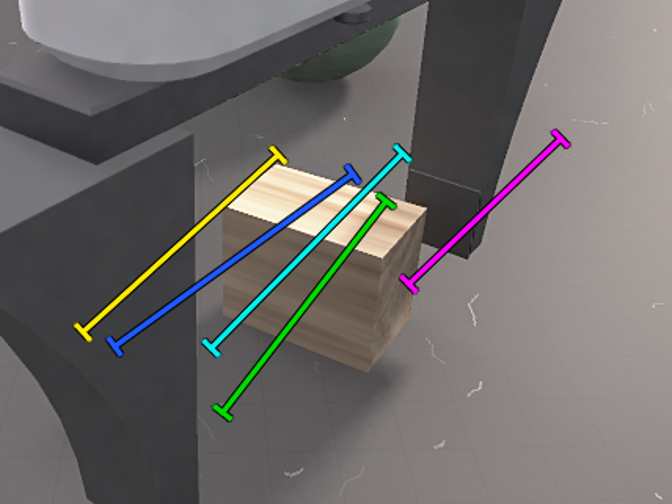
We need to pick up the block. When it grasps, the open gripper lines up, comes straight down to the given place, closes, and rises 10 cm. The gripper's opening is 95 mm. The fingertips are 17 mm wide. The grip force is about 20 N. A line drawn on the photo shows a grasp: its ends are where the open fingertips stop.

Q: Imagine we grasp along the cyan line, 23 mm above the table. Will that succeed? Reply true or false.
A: true
